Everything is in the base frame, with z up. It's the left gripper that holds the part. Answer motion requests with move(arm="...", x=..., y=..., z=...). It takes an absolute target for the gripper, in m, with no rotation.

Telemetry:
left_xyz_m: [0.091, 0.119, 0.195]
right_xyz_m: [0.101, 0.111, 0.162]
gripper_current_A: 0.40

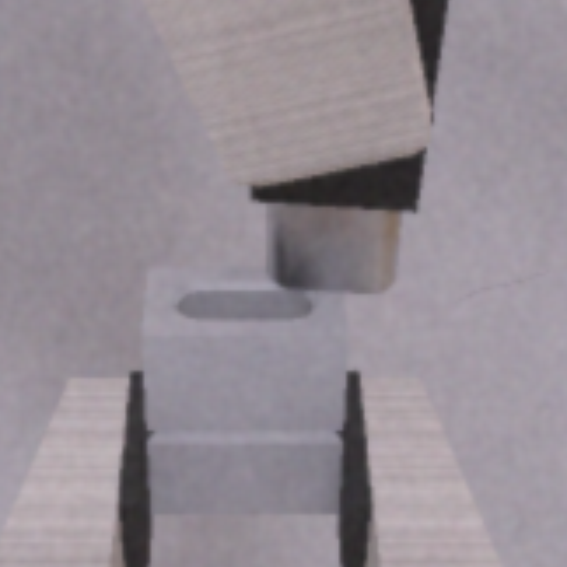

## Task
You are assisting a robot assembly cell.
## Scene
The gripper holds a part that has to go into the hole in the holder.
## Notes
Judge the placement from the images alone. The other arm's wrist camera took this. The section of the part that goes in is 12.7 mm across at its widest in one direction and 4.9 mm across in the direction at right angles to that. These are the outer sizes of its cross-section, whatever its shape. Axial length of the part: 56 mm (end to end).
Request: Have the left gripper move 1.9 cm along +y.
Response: move(arm="left", x=0.091, y=0.138, z=0.195)
